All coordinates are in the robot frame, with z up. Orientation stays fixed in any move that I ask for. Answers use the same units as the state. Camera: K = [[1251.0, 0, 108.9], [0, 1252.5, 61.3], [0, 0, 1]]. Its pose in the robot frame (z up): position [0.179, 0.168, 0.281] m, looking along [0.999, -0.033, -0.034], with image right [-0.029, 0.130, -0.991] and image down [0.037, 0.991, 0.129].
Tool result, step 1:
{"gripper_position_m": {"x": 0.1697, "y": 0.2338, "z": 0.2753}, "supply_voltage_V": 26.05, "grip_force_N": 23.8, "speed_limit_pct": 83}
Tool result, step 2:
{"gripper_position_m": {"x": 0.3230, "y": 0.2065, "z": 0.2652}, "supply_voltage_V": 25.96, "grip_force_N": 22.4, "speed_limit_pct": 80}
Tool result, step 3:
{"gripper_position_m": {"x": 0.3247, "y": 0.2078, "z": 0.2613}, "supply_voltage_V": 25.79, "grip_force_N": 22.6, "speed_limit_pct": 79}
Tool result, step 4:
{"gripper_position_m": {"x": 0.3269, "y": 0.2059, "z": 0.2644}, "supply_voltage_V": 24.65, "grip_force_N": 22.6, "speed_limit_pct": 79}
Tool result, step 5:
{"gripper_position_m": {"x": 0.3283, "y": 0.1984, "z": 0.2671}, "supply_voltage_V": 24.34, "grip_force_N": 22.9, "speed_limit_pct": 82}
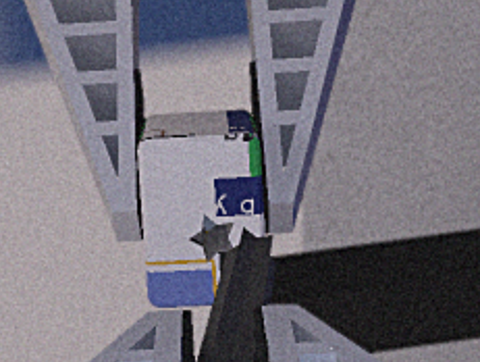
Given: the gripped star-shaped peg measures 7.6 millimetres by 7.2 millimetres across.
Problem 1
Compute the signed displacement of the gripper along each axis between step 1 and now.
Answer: {"x": 0.1586, "y": -0.0354, "z": -0.0082}

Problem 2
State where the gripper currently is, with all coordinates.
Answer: {"x": 0.3283, "y": 0.1984, "z": 0.2671}

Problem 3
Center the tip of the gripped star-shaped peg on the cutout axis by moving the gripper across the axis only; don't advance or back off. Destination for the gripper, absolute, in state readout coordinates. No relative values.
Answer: {"x": 0.3291, "y": 0.1991, "z": 0.2730}

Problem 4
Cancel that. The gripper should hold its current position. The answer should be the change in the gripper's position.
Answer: {"x": 0.0000, "y": 0.0000, "z": 0.0000}
